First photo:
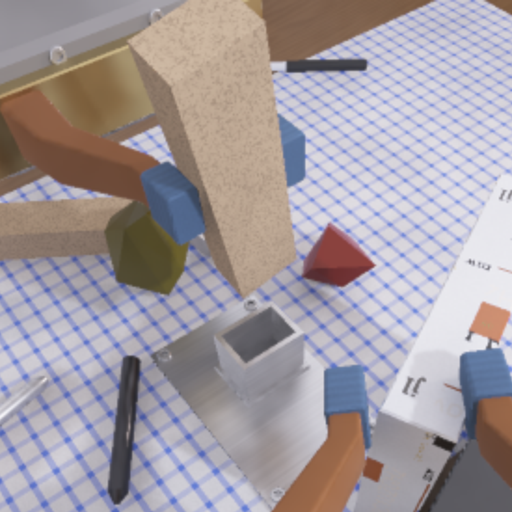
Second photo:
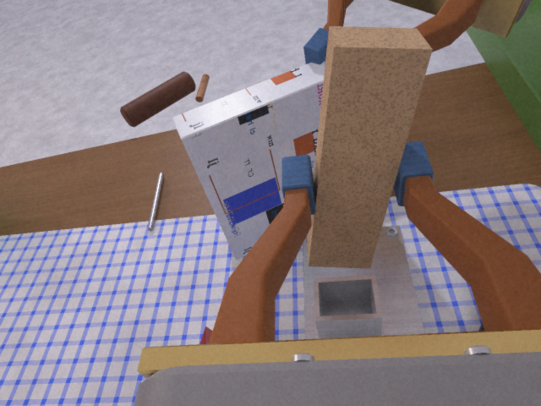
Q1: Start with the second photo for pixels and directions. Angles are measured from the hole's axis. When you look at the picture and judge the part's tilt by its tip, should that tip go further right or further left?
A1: The tip should go further right.

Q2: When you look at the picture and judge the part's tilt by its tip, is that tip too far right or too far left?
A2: The tip is too far left.

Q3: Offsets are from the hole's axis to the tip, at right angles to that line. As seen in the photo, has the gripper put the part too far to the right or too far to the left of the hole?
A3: It has put it too far to the left.

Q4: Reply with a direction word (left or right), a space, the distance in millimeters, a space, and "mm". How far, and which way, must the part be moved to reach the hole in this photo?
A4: right 2.1 mm

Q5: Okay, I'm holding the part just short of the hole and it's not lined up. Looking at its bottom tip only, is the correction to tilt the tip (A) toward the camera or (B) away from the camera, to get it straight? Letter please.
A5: B
